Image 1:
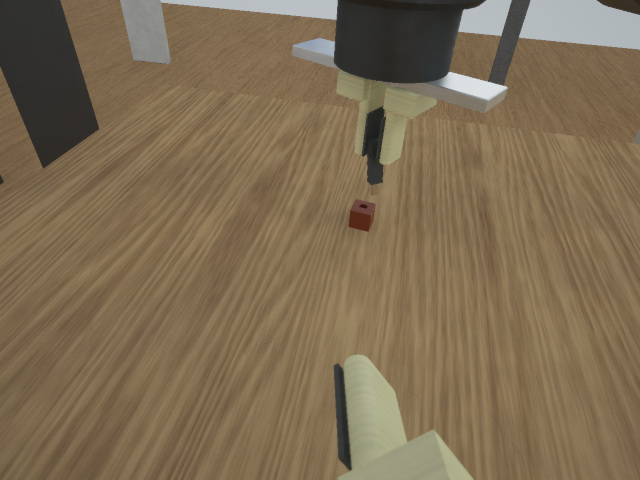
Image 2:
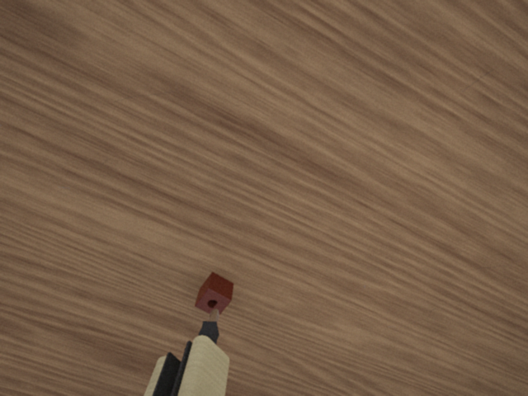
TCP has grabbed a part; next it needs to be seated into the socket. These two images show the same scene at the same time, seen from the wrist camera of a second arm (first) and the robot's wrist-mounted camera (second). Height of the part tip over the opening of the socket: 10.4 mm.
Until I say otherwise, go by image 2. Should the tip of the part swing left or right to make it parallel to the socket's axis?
left
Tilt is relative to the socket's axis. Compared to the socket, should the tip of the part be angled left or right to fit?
Left.
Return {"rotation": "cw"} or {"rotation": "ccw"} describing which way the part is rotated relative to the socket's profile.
{"rotation": "ccw"}
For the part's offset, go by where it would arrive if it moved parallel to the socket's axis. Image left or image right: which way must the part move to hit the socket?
Image left
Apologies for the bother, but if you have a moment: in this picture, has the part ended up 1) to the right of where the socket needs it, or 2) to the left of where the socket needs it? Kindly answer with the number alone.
1
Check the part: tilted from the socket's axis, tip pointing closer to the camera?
yes
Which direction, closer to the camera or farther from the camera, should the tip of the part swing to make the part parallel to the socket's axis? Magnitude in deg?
5 degrees farther
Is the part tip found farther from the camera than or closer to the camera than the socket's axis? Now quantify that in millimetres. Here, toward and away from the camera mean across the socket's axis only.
5.1 mm closer
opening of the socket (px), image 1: [363, 206]
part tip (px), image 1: [374, 194]
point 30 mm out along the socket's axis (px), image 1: [369, 162]
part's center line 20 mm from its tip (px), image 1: [375, 162]
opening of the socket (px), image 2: [212, 303]
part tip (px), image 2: [216, 312]
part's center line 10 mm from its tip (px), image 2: [209, 332]
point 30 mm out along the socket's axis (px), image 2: [200, 360]
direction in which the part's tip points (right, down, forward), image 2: [0.09, -0.44, 0.89]
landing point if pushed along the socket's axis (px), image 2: [219, 296]
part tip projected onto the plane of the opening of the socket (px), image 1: [372, 208]
